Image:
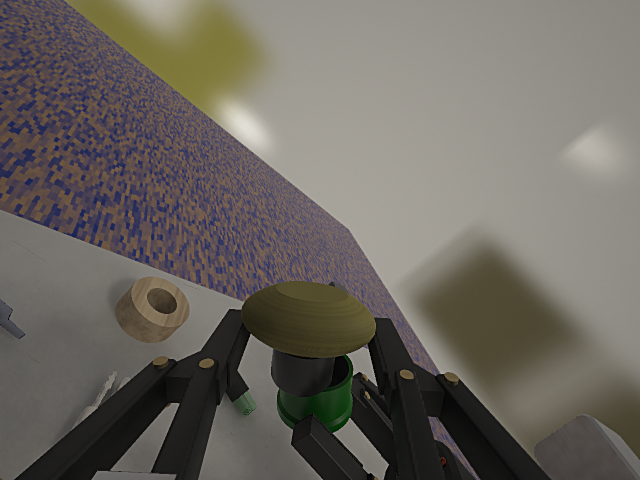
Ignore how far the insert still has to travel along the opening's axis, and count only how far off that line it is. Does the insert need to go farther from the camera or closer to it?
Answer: Farther from the camera, by 8.3 mm.

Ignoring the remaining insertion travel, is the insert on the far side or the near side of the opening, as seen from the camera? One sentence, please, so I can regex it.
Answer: It is on the near side.

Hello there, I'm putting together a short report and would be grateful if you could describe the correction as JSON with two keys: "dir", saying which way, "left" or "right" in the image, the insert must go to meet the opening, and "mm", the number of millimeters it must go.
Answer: {"dir": "right", "mm": 7.1}

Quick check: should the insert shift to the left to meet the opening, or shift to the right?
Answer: It should shift to the right.

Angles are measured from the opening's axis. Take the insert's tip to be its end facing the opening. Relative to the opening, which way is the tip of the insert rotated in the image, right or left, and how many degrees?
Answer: Left, 3.1 degrees
